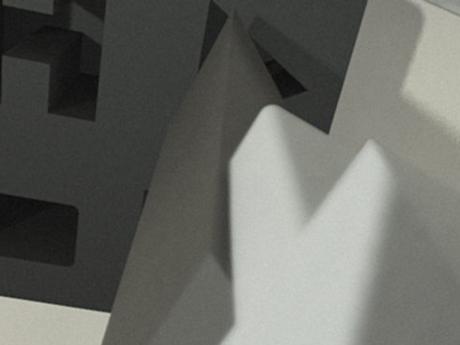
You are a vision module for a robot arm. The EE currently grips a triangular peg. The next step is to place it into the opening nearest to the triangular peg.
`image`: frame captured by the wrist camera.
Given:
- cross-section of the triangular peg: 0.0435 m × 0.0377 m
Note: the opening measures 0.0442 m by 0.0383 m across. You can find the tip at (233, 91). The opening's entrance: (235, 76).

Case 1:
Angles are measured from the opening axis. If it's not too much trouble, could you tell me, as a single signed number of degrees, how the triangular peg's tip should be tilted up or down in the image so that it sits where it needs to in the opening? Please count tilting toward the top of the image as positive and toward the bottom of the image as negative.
-2.1°
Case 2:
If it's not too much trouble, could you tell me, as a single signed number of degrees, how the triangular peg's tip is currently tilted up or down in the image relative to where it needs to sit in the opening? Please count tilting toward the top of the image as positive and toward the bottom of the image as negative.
+2.1°
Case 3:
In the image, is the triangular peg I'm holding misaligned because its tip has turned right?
Yes
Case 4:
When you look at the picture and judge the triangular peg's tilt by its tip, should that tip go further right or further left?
The tip should go further left.
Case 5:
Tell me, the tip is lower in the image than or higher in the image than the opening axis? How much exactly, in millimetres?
1.7 mm lower
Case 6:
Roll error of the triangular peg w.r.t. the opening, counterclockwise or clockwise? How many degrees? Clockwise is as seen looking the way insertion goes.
18.8° clockwise
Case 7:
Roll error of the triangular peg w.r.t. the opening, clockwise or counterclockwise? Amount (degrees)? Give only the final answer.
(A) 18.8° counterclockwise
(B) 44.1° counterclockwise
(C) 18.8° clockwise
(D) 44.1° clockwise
C
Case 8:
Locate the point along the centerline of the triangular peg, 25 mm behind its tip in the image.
(231, 116)
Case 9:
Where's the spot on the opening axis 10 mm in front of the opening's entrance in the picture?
(236, 83)
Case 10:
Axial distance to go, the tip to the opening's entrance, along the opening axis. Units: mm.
Can't tell exactly from nearly end-on: roughly 0 to 18 mm. A side view would settle it.
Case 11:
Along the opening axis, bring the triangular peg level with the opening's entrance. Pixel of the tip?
(232, 81)
